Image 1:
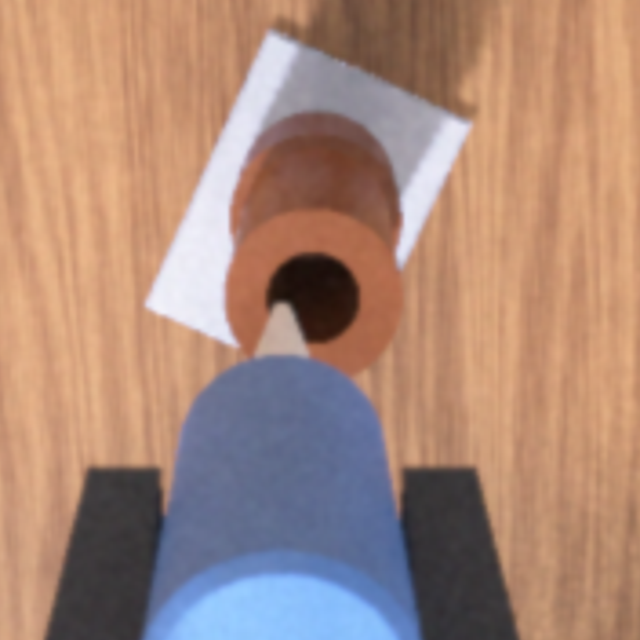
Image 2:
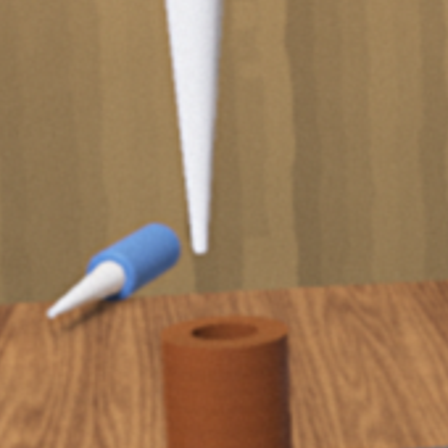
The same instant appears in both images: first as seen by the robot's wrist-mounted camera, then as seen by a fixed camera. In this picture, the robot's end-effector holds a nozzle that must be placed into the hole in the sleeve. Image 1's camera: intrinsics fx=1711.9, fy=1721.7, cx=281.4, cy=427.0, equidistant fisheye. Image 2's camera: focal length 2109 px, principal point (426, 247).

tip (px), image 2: (200, 250)
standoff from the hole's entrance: 13 mm
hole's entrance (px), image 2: (224, 331)
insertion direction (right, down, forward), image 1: [0.03, -0.30, 0.95]
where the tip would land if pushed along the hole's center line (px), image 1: (284, 284)
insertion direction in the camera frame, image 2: [0.02, 0.98, 0.22]
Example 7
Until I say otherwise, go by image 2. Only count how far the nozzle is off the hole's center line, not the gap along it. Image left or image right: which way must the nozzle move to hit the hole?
Image right
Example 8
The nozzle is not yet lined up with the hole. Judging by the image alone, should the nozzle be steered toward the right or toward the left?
Toward the right
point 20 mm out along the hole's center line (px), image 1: (311, 344)
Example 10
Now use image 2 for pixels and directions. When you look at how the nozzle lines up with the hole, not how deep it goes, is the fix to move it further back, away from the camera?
No
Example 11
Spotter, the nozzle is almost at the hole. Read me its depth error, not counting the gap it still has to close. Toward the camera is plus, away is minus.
-2 mm
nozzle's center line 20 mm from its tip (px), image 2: (197, 125)
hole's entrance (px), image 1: (313, 298)
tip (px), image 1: (281, 312)
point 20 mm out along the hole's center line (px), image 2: (218, 208)
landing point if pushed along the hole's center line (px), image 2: (204, 329)
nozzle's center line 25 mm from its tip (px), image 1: (281, 377)
